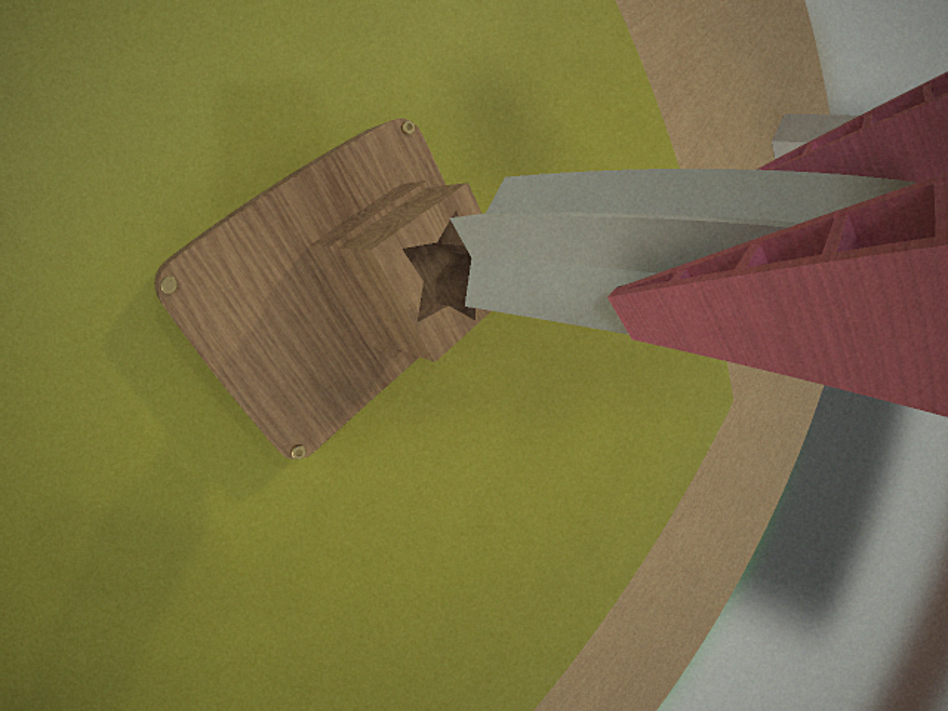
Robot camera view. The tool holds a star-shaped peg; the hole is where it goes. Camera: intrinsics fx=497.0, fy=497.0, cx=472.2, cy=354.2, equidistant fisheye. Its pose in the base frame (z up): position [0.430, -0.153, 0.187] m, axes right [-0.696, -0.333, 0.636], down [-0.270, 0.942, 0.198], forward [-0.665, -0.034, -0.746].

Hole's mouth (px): (451, 271)
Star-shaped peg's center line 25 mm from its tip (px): (578, 252)
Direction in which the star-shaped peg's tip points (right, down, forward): [-0.69, -0.18, 0.70]
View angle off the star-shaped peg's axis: 47°
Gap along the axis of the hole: 26.3 mm
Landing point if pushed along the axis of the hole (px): (441, 245)
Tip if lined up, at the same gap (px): (510, 278)
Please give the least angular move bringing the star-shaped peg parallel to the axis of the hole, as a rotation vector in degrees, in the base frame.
[-2, 4, 0]
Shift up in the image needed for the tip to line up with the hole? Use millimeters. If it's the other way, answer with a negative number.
-7.9
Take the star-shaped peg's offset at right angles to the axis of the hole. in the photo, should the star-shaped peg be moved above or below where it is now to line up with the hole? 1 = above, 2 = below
2
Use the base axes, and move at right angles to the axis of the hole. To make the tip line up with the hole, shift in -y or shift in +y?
+y
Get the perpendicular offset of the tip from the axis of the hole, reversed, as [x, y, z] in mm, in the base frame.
[-7.1, 5.9, 0.0]
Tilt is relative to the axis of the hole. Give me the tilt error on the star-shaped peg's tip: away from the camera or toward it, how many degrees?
Toward the camera, 4°
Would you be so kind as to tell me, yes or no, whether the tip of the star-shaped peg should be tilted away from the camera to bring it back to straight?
Yes
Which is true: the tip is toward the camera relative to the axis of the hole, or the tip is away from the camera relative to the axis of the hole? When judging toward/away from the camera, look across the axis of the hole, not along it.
Toward
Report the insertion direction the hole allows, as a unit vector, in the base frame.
[0.00, 0.00, -1.00]
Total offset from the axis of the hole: 9.2 mm
